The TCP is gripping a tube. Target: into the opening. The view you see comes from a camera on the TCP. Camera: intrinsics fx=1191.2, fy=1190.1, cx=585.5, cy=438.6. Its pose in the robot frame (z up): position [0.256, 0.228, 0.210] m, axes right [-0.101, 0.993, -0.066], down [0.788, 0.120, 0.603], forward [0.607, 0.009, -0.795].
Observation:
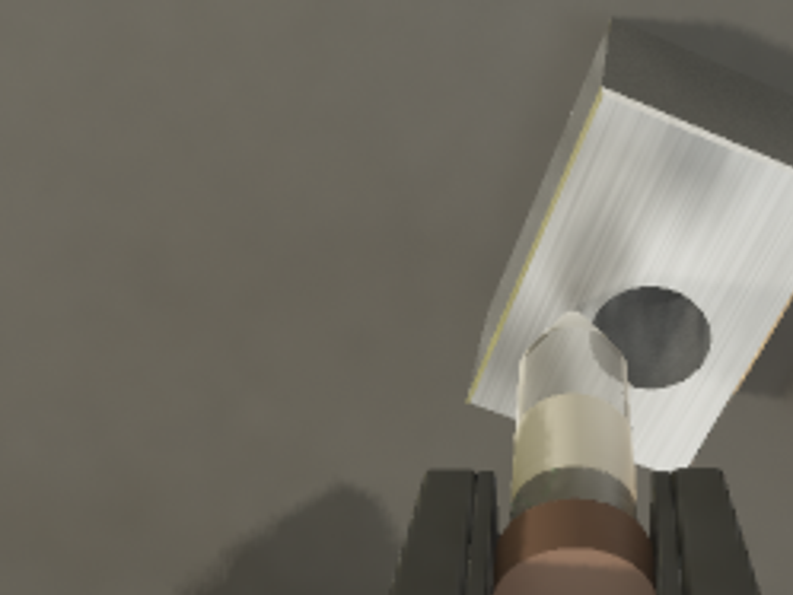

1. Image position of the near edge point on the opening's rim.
(656, 286)
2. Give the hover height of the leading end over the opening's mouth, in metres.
0.003 m
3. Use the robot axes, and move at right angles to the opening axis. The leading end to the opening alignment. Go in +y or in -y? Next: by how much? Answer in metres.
+y, 0.012 m
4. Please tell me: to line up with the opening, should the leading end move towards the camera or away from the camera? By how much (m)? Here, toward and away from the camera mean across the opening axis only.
Away, 0.004 m
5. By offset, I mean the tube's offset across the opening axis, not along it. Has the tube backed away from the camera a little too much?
No
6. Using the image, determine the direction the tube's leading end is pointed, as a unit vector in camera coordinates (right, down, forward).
[-0.01, -0.61, 0.79]
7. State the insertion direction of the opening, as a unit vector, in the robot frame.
[0.00, 0.00, -1.00]
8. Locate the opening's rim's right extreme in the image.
(710, 344)
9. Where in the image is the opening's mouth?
(650, 339)
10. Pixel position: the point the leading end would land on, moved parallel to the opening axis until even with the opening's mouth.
(574, 310)
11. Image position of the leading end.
(573, 322)
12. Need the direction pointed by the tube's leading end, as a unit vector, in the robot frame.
[0.00, -0.08, -1.00]
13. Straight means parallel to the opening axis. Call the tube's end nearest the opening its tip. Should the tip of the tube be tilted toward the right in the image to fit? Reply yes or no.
yes
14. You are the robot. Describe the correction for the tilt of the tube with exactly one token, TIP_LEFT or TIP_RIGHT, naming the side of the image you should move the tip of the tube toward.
TIP_RIGHT
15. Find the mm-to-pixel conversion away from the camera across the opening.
5.7
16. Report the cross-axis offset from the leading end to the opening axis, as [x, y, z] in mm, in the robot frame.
[3.4, 11.6, 0.0]
